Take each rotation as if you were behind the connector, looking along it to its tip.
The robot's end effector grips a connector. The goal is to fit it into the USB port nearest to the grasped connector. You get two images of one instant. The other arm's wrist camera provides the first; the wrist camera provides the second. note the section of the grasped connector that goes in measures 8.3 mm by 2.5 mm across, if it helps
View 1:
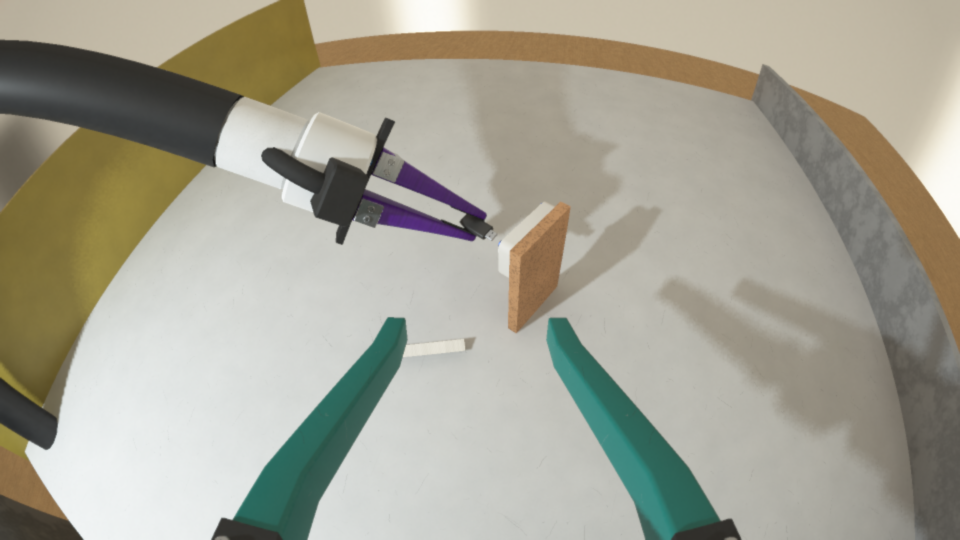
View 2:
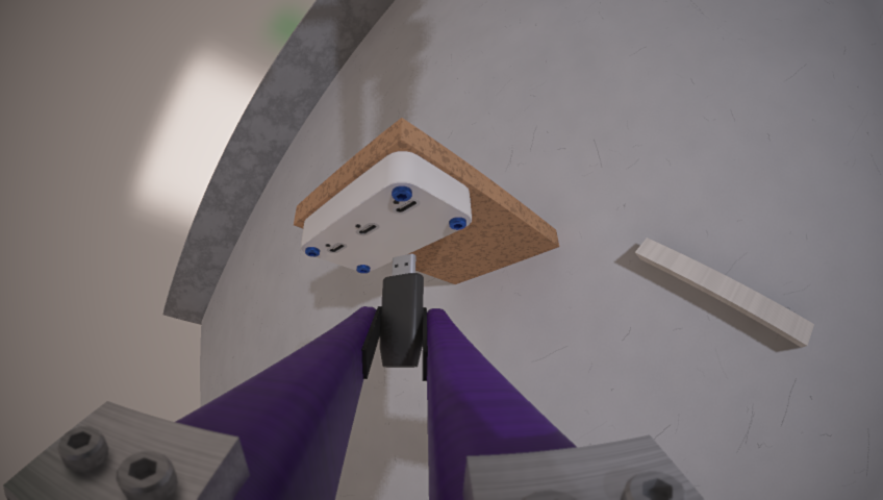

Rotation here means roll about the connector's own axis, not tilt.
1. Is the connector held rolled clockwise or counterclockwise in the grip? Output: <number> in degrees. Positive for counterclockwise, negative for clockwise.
29
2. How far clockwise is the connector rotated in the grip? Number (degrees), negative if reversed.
-29
